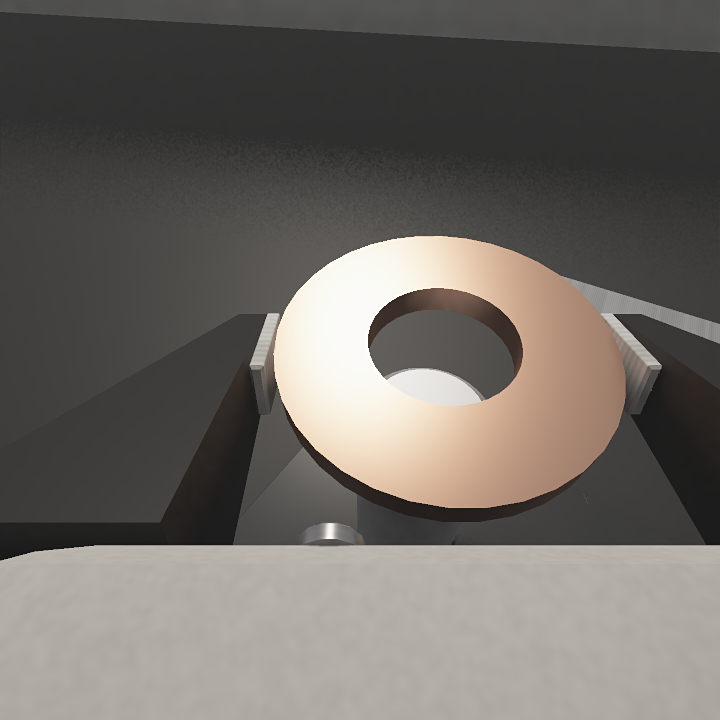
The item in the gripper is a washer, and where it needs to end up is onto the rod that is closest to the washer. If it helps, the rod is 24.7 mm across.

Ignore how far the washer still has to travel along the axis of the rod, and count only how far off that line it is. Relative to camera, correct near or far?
Near
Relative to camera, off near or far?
Far
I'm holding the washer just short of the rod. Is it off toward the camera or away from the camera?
It's off away from the camera.
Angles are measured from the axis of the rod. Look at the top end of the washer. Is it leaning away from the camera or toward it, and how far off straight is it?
Toward the camera, 2 degrees
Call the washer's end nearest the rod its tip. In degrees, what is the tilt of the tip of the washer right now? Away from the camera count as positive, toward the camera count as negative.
+2°
